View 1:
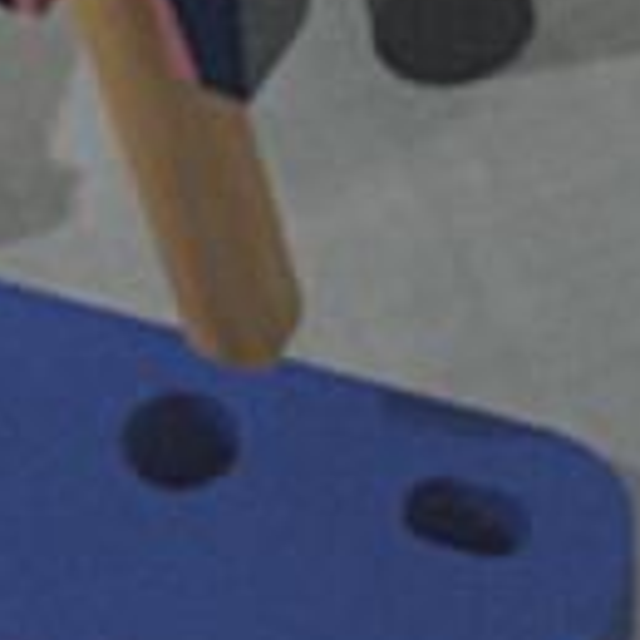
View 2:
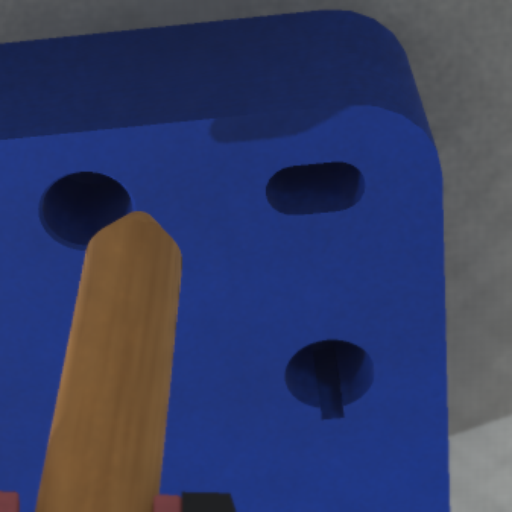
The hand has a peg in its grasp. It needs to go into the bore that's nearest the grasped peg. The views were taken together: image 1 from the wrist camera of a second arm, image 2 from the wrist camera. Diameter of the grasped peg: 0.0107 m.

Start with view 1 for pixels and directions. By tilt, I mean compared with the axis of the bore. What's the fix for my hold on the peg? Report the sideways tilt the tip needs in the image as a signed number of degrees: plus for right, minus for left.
-5°
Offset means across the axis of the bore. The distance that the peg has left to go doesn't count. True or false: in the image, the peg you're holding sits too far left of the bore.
False
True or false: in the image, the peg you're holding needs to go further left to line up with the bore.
True
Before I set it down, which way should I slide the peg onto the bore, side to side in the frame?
Left
